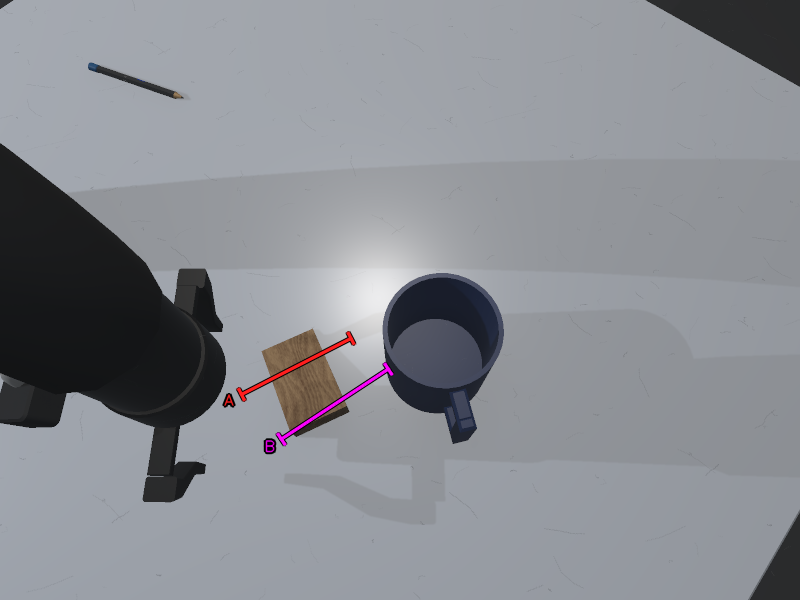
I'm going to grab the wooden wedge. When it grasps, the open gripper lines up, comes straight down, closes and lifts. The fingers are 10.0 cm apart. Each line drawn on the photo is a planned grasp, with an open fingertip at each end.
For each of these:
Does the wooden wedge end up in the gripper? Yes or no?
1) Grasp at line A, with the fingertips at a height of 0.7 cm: Yes
